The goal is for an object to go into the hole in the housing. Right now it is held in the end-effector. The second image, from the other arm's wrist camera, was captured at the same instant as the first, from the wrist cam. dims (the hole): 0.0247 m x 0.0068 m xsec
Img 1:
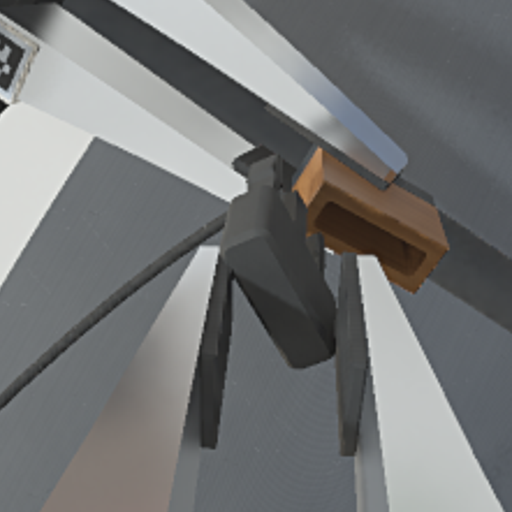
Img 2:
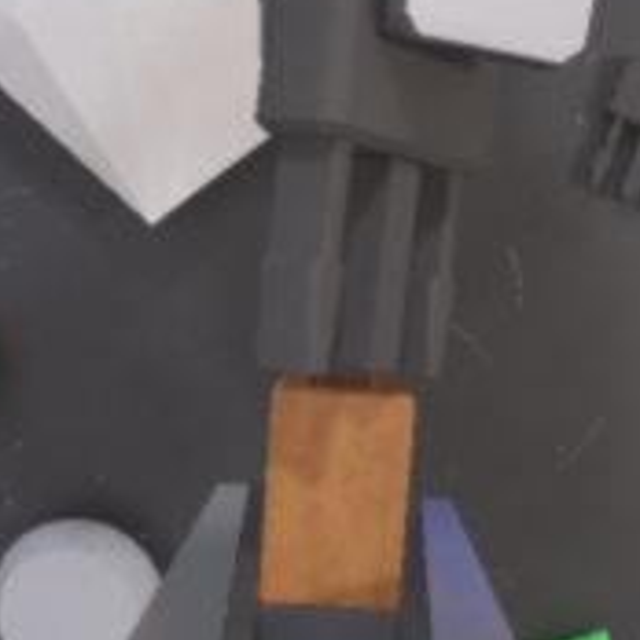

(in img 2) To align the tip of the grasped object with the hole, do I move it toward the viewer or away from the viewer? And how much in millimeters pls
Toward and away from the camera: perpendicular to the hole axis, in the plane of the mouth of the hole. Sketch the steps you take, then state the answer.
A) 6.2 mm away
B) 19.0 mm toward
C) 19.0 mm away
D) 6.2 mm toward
Img 2: leading end at (352, 371), hole at (343, 380)
Img 1: leading end at (288, 203), hole at (370, 239)
Let g be the gap along the axis, d the offset away from img 2's camera, and s the offset to the right in img 2
s ≈ 0.9 mm
In img 2 it looks 0.9 mm out along the axis: 1.0 g + 0.06 d = 0.9
In img 1 it looks -15.0 mm across the axis (right is positive): 0.76 d - 0.65 s = -15.0
Solving: g = 2.0 mm, d = -19.0 mm
Answer: C
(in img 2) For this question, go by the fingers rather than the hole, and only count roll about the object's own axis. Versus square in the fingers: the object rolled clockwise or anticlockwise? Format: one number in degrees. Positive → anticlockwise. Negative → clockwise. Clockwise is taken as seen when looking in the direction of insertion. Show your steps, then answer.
Across its leading end, its midline runs from (325, 366) to (381, 375)
Square in the fingers, that would run from (337, 367) to (368, 374)
So it's rolled about 29° anticlockwise
Answer: 29
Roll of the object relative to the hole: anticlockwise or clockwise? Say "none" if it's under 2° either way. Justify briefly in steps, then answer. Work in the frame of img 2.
Across its leading end, its midline runs from (325, 366) to (381, 375)
Matched to the hole, that would run from (319, 367) to (386, 374)
So it's rolled about 34° clockwise
Answer: Clockwise
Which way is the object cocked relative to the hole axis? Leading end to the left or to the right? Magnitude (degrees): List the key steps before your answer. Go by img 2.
Leading end at (352, 371)
20 mm back along its center line: (379, 149)
If it were straight, that would be at (370, 149)
The difference has a component of 8.8 px to the right
At about 11.31 px/mm, that's 8.8 / 11.31 = 0.8 mm
Its rear end leans asin(0.8 / 20) = 2° that way, so its leading end points to the left
Answer: Left, 2°
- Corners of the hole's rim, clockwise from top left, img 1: (328, 199), (428, 254), (410, 278), (311, 225)
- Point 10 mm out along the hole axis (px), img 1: (374, 263)
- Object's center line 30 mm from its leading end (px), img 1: (281, 284)
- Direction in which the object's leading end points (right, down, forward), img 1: [0.02, -0.52, 0.85]
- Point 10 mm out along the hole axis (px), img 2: (350, 284)
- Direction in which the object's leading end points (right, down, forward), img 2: [-0.12, 0.98, 0.18]
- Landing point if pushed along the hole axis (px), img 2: (351, 393)
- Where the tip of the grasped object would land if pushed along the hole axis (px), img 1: (289, 199)
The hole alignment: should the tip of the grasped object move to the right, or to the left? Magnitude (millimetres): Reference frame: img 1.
Right, 16.1 mm
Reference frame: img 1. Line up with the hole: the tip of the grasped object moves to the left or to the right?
Right
